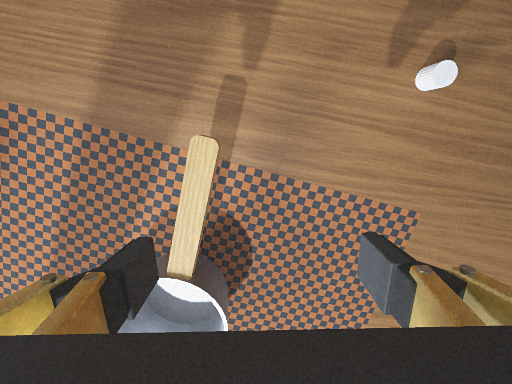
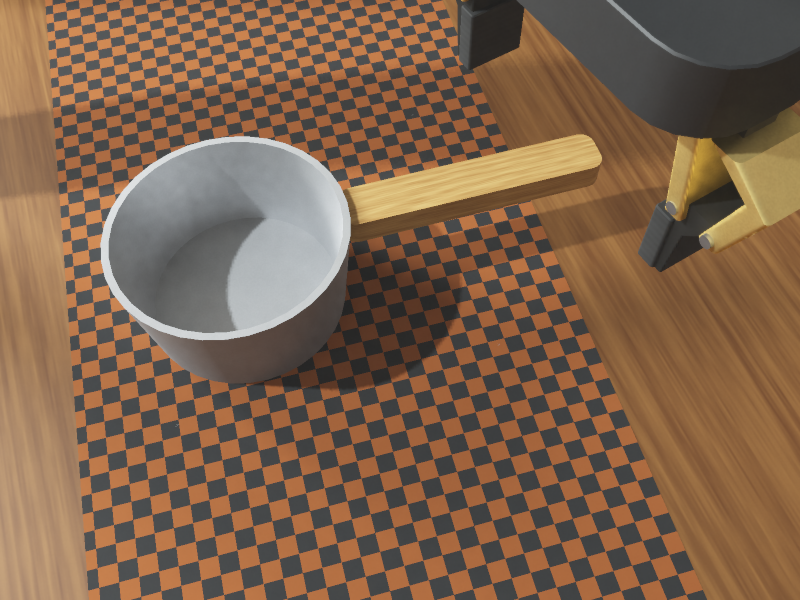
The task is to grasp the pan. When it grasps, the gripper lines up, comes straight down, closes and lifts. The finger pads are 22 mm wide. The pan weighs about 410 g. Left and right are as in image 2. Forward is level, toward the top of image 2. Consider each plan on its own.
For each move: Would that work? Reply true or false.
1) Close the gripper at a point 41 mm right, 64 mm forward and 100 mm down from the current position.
false
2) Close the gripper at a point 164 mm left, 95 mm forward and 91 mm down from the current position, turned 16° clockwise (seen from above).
true
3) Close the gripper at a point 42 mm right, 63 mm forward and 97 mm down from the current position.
false
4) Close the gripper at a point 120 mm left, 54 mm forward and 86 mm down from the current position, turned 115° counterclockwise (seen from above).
true
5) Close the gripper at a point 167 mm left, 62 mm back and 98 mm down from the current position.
false
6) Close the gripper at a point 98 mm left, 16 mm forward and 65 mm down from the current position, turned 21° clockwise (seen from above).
false
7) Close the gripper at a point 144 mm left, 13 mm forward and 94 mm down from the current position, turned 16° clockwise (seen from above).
false
